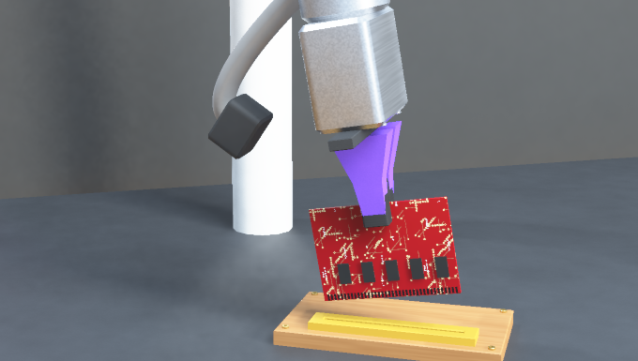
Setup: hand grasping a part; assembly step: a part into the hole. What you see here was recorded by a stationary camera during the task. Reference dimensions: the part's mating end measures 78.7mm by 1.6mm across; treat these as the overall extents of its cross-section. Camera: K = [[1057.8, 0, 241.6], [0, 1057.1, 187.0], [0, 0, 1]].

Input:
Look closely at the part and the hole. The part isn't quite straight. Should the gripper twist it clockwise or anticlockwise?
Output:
anticlockwise

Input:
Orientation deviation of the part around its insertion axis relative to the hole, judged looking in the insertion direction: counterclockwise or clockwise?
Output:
clockwise

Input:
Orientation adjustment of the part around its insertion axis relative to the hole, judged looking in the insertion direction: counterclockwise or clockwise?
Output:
counterclockwise

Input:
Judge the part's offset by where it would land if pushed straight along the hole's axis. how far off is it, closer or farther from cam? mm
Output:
closer, 3.5 mm

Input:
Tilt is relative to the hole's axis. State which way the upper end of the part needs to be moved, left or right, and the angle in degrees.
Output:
Right, 9.8 degrees

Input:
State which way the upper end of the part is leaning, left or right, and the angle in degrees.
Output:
Left, 9.8 degrees

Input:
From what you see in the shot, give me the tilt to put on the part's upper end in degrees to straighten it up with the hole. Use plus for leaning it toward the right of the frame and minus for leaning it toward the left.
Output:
9.8°
